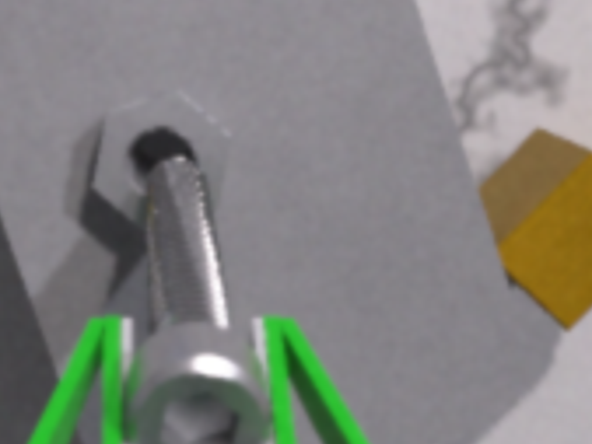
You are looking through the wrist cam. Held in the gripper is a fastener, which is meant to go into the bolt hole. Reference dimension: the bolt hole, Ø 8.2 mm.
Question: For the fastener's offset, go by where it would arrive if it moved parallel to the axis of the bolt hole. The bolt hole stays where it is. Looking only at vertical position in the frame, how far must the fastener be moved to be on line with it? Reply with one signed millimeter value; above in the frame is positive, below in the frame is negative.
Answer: +3 mm

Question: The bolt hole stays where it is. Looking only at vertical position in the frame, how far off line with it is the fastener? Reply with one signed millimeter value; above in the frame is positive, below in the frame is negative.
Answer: -3 mm

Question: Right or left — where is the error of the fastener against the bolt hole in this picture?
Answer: Right

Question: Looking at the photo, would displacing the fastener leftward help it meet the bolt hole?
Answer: Yes

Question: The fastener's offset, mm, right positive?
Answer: 2 mm

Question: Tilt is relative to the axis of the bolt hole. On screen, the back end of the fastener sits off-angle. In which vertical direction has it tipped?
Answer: Down

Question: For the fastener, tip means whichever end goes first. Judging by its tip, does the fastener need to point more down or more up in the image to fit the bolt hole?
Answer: down

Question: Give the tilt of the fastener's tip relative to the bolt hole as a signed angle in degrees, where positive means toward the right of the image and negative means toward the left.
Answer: -2.2°
